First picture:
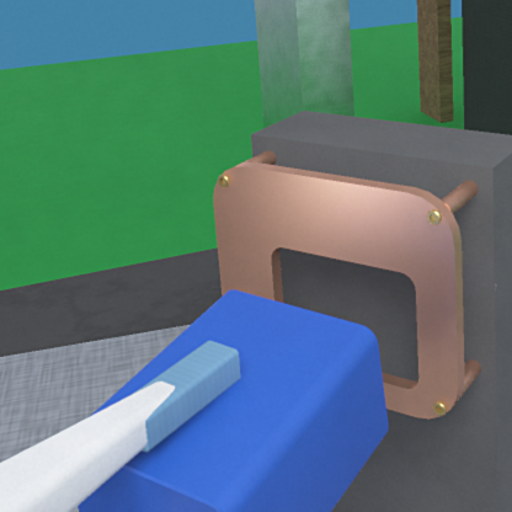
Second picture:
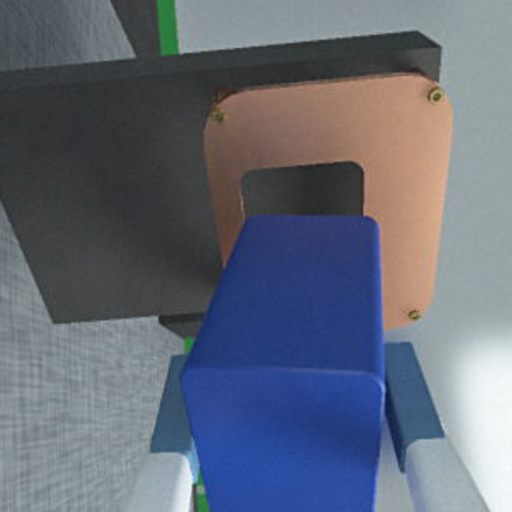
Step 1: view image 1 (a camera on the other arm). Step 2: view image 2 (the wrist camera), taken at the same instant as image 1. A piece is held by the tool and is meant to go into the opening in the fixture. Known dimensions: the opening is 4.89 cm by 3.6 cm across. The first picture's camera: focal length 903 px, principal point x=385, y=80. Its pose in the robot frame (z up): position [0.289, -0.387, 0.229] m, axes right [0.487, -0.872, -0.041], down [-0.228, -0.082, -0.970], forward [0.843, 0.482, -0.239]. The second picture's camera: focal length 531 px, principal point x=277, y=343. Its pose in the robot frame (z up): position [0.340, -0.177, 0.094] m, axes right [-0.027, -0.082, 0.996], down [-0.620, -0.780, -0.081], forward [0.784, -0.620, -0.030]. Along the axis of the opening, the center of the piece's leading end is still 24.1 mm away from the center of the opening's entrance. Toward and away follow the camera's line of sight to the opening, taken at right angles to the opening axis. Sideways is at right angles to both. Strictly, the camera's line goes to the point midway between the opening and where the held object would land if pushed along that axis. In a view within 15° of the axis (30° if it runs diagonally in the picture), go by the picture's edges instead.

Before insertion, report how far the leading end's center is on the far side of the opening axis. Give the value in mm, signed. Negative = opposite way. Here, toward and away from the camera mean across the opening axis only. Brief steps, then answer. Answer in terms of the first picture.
The first picture: leading end at x=306, y=360, opening at x=342, y=316
The second picture: leading end at x=311, y=295, opening at x=305, y=243
Let g be the gap along the axis, d the offset away from the first picture's camera, and s the offset downward in the first picture
s ≈ 2.5 mm
In the first picture it looks 14.5 mm out along the axis: 0.68 g + 0.73 d = 14.5
In the second picture it looks 14.4 mm out along the axis: 0.47 g - 0.67 d + 0.57 s = 14.4
Solving: g = 24.0 mm, d = -2.5 mm
So: -2.5
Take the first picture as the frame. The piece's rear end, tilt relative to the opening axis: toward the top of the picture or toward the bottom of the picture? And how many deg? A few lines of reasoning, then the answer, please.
Leading end at x=306, y=360
50 mm back along its center line: x=181, y=499
If it were straight, that would be at x=178, y=471
The difference has a component of 24.2 px toward the bottom of the picture
At about 4.61 px/mm, that's 24.2 / 4.61 = 5.2 mm
Its rear end leans asin(5.2 / 50) = 6° that way, so its leading end points toward the top of the picture
So: 6° down
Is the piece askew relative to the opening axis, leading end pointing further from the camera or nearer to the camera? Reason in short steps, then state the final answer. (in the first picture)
Leading end at x=306, y=360
50 mm back along its center line: x=181, y=499
If it were straight, that would be at x=178, y=471
The difference has a component of 17.0 px further from the camera
At about 2.79 px/mm, that's 17.0 / 2.79 = 6.1 mm
Its rear end leans asin(6.1 / 50) = 7° that way, so its leading end points nearer to the camera
So: Nearer
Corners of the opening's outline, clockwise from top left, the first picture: x=270, y=244, x=415, y=275, x=419, y=392, x=278, y=353
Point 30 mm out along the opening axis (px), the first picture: x=282, y=367
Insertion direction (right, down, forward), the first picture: [0.49, -0.23, 0.84]
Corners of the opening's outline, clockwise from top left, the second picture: x=237, y=171, x=364, y=159, x=361, y=303, x=255, y=312
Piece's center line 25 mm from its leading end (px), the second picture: x=302, y=351
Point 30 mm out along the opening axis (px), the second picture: x=312, y=296
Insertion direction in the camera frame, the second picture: [-0.03, -0.62, 0.78]
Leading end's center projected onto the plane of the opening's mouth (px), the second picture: x=305, y=253
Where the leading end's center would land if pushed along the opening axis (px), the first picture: x=352, y=319
